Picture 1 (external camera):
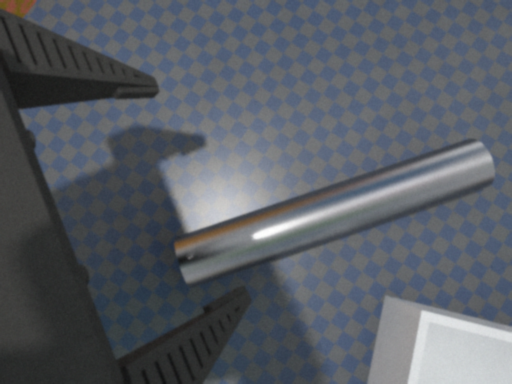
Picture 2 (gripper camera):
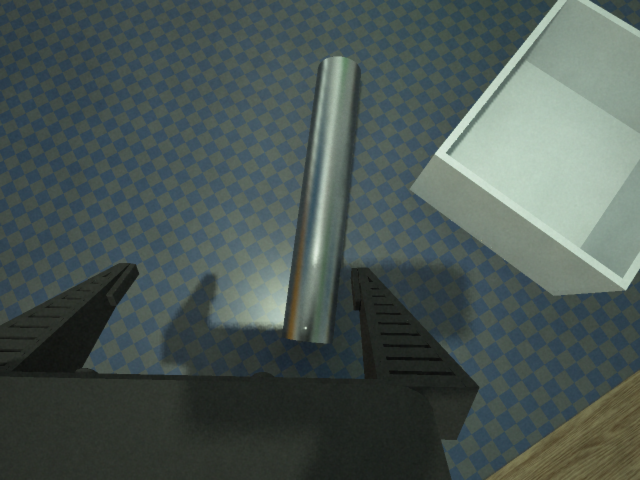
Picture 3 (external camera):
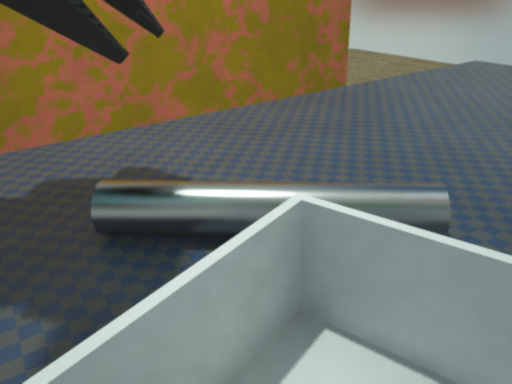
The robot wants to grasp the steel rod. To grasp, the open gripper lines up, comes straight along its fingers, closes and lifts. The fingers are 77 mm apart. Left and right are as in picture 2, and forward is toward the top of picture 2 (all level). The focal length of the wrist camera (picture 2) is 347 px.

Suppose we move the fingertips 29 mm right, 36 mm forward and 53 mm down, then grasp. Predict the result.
The fingers miss it, and close on air.

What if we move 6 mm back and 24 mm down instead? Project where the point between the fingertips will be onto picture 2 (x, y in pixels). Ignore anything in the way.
(255, 291)

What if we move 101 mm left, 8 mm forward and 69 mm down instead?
(91, 270)

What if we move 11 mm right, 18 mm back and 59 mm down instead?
(288, 319)

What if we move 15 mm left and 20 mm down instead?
(217, 275)

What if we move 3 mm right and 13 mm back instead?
(252, 307)

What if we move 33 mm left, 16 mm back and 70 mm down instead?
(210, 314)

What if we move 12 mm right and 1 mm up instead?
(276, 270)
